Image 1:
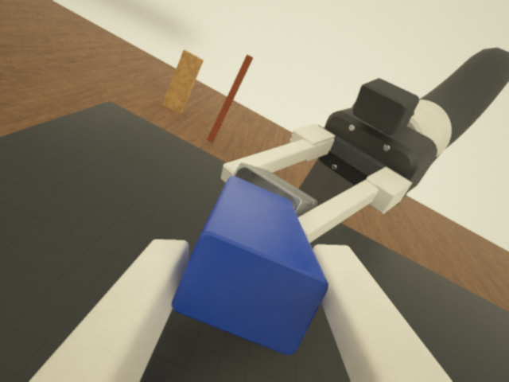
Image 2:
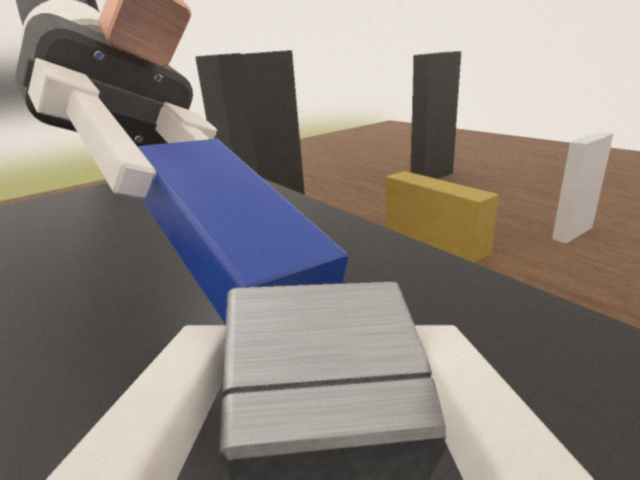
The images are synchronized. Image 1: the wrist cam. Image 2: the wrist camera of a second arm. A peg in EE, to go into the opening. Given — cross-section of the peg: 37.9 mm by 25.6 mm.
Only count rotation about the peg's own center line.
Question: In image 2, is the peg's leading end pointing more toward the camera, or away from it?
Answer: Toward

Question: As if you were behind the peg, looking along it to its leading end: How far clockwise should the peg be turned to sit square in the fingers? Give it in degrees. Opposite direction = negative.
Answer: -22

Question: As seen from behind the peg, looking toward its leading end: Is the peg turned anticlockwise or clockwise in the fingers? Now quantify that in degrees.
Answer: 22 deg clockwise

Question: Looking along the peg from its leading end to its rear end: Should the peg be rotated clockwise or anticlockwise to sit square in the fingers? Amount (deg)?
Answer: 22 deg clockwise

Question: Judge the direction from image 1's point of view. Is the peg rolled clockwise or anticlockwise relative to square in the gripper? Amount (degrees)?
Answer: 22 deg clockwise
